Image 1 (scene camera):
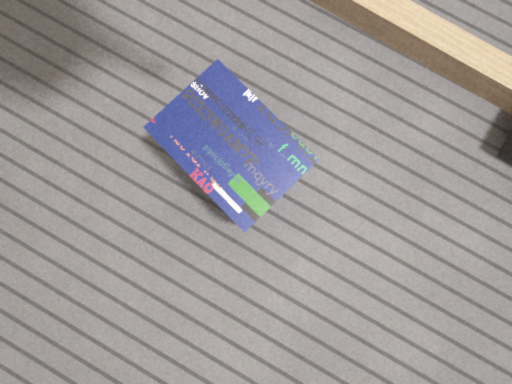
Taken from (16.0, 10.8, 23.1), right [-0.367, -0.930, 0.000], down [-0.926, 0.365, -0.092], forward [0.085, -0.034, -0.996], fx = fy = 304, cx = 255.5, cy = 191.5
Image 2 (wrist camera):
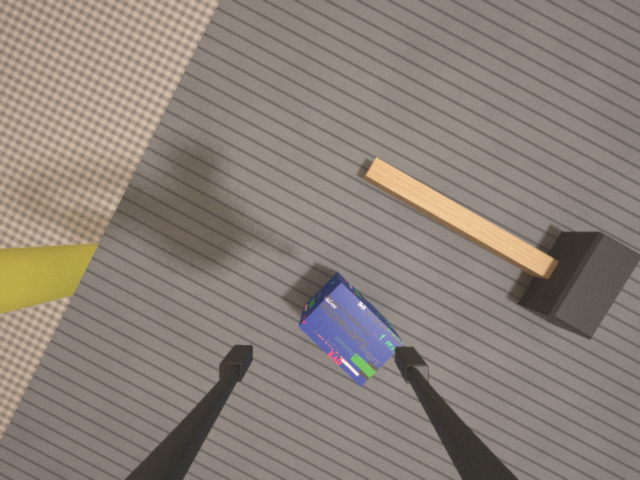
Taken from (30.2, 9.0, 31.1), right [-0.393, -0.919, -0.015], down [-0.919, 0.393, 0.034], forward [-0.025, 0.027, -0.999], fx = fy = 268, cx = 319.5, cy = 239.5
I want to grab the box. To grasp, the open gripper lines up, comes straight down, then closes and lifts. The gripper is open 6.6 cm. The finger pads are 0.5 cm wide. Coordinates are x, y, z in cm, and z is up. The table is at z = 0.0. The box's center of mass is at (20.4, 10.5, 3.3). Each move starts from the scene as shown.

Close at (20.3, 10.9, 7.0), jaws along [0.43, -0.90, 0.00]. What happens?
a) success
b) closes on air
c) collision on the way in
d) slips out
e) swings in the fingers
b

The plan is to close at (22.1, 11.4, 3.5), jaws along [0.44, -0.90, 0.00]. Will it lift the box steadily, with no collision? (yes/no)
yes

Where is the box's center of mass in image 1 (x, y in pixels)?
(234, 155)

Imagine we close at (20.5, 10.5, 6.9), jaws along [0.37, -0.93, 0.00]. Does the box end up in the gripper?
No.

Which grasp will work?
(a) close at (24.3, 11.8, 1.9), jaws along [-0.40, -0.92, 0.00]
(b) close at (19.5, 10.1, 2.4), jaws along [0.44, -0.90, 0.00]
(b)

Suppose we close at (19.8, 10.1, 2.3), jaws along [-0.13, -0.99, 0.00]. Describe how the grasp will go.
A finger hits the box on the way in.
